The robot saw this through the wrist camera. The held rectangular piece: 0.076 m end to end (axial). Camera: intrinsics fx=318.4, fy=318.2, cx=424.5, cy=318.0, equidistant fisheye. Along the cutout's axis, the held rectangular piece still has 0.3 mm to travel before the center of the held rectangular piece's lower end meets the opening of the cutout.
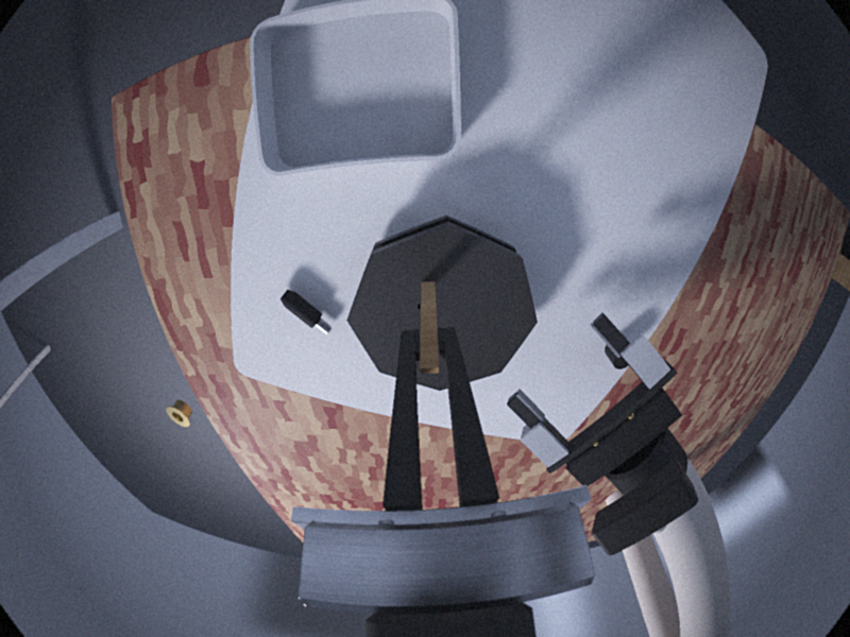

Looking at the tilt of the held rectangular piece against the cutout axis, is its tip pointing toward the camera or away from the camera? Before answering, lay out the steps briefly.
Tip at (428, 284)
50 mm back along its center line: (429, 333)
If it were straight, that would be at (429, 327)
The difference has a component of 6.3 px away from the camera
At about 1.6 px/mm, that's 6.3 / 1.6 = 3.9 mm
Its tail end leans asin(3.9 / 50) = 4° that way, so its tip points toward the camera
Answer: Toward
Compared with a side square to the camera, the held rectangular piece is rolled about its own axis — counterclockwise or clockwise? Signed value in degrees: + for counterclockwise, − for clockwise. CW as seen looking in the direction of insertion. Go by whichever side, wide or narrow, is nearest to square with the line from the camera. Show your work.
Across its tip, its midline runs from (421, 284) to (434, 283)
Square to the camera, that would run from (421, 284) to (434, 284)
So it's rolled about 2° counterclockwise
Answer: 2
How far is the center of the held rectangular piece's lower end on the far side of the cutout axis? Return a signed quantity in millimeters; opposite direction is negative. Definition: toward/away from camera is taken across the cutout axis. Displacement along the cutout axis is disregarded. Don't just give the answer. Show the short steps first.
Tip at (428, 284), cutout at (424, 306)
Gap along the axis ≈ 0.3 mm
Pushed straight in, it lands at (428, 283)
Its miss has a component of 22.8 px toward the camera
Scale that way ≈ 1.33 px/mm
Offset = 22.8 / 1.33 = 17.1 mm
Answer: -17.1
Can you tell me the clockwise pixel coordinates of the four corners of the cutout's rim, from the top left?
(417, 304), (431, 304), (431, 309), (417, 309)
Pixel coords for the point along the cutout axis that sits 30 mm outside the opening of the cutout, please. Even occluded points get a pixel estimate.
(424, 332)
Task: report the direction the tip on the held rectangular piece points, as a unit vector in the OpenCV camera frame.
[0.00, -0.60, 0.80]
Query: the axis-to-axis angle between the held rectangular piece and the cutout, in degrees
5 degrees
